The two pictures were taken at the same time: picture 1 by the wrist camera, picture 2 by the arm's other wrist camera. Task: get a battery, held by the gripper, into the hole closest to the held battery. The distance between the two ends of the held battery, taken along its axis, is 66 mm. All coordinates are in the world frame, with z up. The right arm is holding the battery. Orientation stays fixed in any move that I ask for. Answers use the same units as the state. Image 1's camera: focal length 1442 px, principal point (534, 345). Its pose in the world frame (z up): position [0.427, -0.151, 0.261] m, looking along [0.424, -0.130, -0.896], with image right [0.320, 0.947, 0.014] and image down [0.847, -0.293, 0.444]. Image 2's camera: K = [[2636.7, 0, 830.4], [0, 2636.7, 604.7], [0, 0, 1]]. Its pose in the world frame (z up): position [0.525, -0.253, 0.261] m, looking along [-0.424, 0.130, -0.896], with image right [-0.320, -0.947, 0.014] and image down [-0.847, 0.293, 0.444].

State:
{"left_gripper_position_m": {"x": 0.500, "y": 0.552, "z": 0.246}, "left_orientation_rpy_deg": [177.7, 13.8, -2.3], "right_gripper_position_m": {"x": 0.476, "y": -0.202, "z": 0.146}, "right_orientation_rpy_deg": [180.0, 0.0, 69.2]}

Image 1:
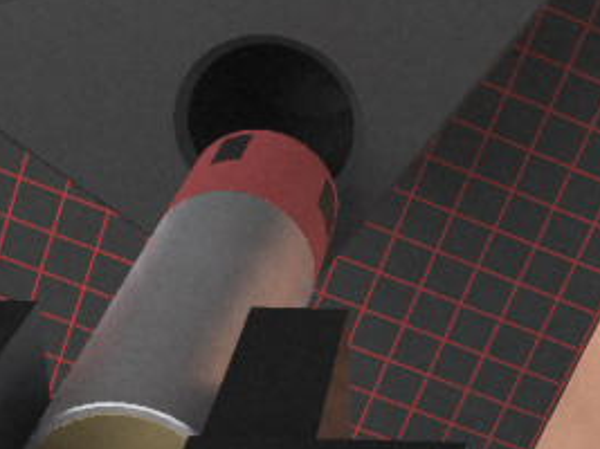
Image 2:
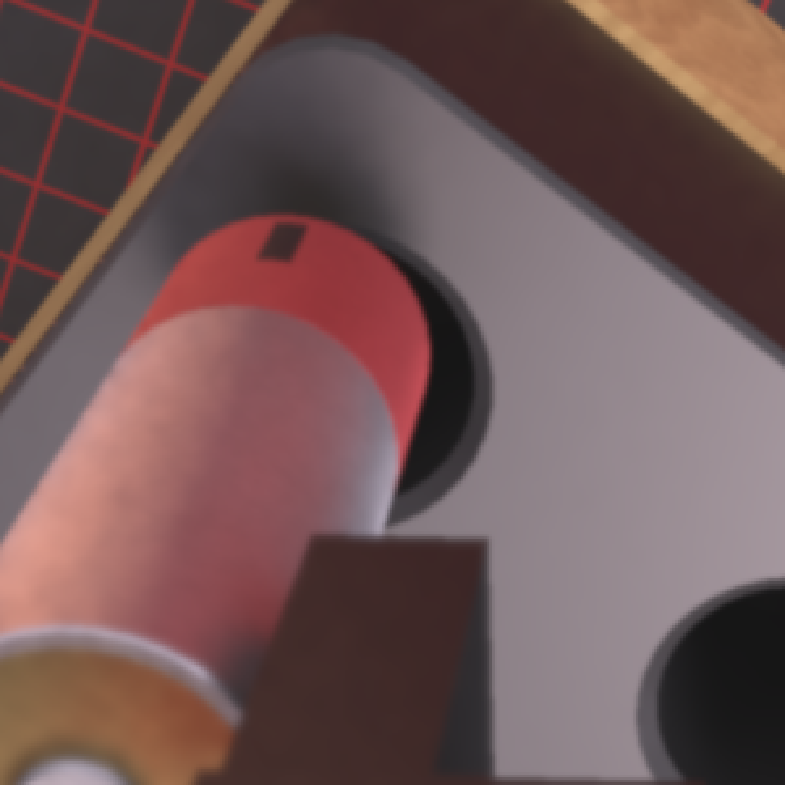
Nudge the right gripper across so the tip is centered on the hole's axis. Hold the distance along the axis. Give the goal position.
{"x": 0.470, "y": -0.200, "z": 0.146}
